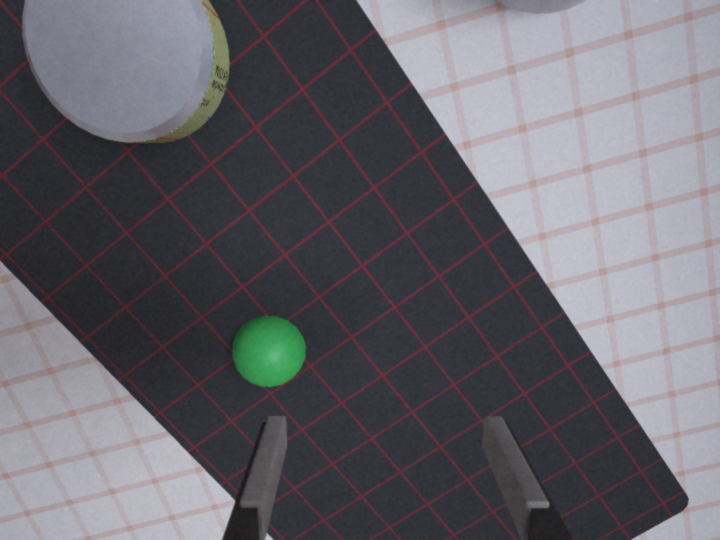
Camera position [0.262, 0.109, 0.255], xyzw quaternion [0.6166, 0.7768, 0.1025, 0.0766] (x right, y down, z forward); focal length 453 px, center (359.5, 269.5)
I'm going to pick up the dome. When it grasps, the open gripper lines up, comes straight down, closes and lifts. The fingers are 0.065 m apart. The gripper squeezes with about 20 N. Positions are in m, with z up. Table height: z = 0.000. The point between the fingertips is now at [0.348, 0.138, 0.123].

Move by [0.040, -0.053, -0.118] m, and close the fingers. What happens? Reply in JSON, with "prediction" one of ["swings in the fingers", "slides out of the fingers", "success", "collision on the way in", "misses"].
{"prediction": "success"}

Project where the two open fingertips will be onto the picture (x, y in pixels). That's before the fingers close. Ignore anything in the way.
[215, 353] and [324, 353]

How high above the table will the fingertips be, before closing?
0.006 m
